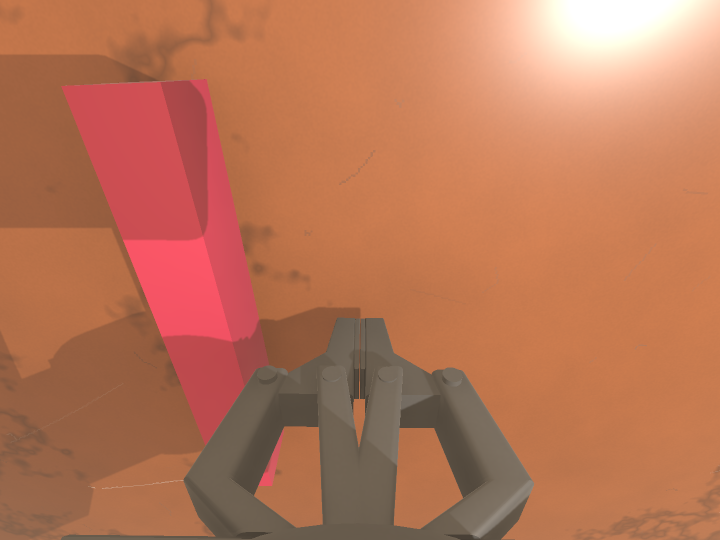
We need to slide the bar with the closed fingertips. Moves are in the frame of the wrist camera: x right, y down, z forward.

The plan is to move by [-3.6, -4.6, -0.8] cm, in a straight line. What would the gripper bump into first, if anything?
The bar
